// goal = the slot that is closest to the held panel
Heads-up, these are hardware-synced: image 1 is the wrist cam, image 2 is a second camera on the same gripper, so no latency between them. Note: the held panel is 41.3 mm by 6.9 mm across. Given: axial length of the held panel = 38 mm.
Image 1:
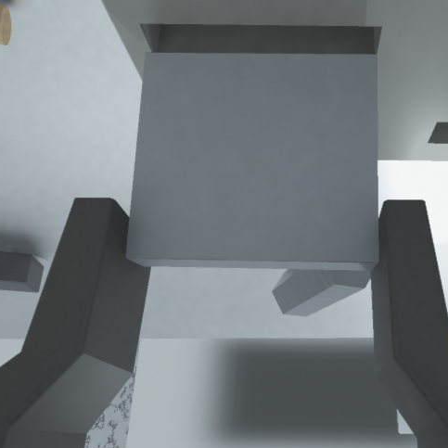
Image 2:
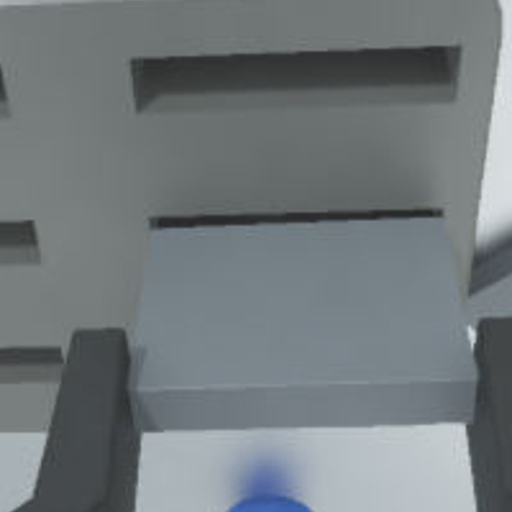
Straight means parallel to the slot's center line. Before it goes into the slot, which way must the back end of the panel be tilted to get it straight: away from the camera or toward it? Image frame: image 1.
The back end must be tilted 7° toward the camera.
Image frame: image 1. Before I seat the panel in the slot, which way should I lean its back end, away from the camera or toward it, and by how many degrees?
Toward the camera, by 7 degrees.
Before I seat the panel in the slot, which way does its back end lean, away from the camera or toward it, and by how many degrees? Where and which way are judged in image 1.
Away from the camera, by 7 degrees.
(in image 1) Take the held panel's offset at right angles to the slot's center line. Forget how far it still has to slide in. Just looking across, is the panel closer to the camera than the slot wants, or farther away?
farther away
